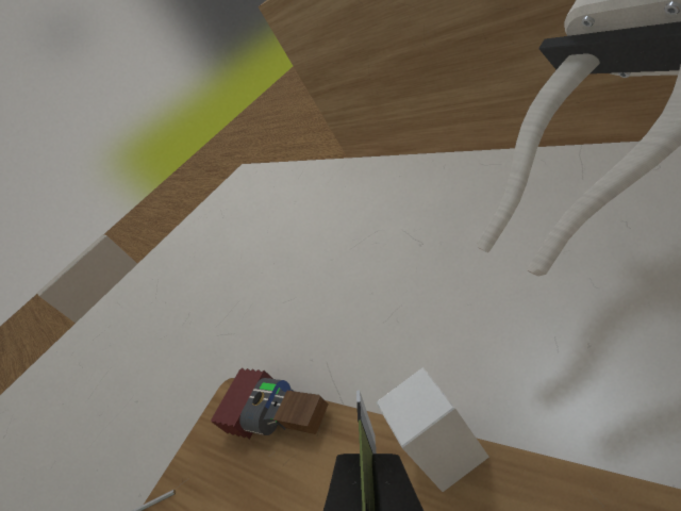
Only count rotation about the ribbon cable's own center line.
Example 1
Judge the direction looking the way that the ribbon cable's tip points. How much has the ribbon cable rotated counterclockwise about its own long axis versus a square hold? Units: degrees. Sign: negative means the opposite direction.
15
